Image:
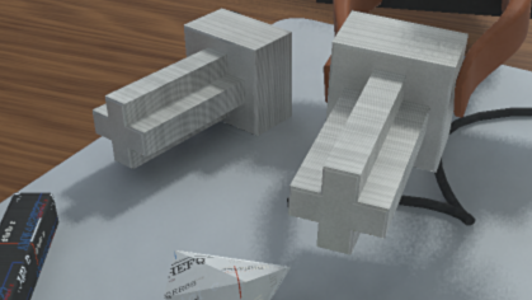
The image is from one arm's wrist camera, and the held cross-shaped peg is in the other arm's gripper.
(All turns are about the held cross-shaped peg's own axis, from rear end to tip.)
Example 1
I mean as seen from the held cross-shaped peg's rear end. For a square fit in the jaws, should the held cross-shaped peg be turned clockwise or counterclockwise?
Clockwise

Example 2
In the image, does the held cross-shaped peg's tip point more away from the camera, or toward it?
Toward

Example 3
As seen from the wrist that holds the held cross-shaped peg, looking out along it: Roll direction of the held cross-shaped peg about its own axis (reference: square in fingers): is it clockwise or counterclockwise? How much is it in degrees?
Counterclockwise, 7°
